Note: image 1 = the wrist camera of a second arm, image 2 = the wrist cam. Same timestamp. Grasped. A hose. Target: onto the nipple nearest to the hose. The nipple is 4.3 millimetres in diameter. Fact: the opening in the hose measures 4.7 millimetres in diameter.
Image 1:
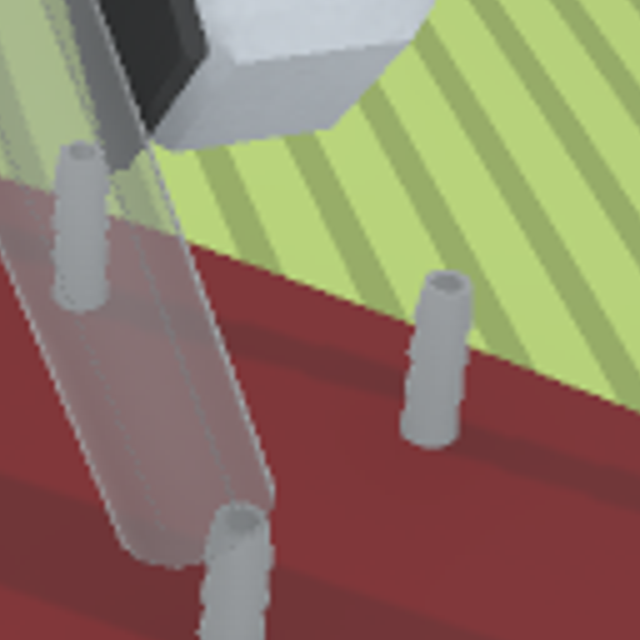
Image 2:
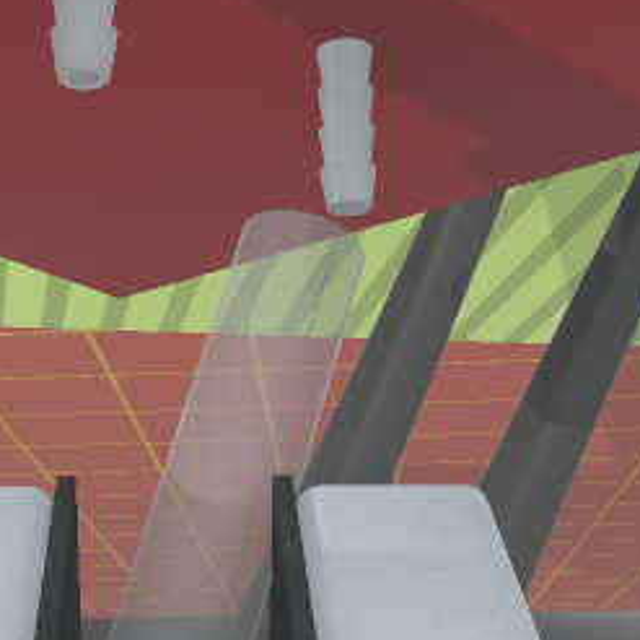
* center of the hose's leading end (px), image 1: (197, 514)
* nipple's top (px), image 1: (241, 520)
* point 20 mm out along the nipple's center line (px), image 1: (261, 251)
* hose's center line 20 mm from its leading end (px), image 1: (91, 242)
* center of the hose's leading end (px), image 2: (304, 243)
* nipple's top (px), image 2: (349, 208)
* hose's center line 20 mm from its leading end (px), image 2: (232, 473)
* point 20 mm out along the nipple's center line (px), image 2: (357, 462)
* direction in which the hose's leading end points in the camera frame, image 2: [0.30, -0.88, 0.36]
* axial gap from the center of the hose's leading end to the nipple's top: 2.3 mm
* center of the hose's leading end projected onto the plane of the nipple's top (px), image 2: (303, 214)
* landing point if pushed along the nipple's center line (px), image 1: (195, 544)
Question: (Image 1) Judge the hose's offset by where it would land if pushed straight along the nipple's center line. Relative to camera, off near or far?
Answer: Near
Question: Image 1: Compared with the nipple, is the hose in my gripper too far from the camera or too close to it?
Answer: It's too close to the camera.
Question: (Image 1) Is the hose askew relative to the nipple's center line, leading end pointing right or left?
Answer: right
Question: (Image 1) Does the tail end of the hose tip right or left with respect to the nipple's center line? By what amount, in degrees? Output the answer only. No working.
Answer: 19 degrees left
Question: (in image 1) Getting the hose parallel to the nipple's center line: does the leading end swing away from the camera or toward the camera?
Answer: away
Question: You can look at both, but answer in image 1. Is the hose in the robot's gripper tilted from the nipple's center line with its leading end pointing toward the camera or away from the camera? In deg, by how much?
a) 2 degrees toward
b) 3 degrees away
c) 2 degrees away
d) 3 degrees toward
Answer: a
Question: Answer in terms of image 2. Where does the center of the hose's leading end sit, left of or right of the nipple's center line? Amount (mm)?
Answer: 3.5 mm left
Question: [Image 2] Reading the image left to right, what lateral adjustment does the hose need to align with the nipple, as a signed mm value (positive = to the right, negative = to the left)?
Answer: +3.5 mm
